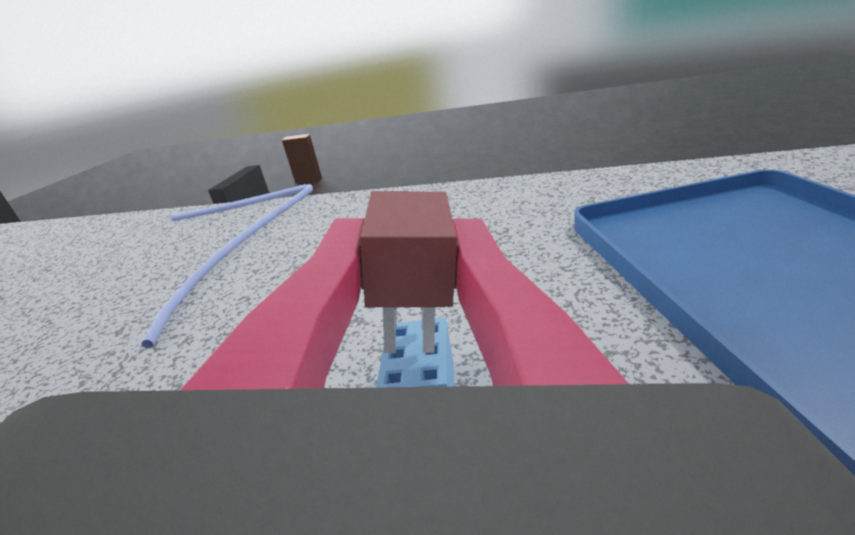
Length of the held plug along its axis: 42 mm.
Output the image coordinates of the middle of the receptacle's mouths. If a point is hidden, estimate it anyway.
(413, 350)

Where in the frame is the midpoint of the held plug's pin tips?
(409, 326)

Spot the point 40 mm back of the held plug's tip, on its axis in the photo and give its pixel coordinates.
(408, 216)

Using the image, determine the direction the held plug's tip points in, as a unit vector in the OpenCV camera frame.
[-0.02, 0.88, 0.47]

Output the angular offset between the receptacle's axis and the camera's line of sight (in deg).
50.8°

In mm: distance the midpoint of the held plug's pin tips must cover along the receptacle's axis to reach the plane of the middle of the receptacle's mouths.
11 mm

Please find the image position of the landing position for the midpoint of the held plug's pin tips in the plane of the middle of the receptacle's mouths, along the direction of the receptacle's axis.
(414, 351)

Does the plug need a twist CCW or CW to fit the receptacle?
It needs a 4.1° twist CW.

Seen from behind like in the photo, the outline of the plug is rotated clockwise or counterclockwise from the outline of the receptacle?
counterclockwise

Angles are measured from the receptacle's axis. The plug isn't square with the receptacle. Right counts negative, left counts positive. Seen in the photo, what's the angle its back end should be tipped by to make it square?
10.1°

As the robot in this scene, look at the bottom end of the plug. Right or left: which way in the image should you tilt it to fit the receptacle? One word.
right
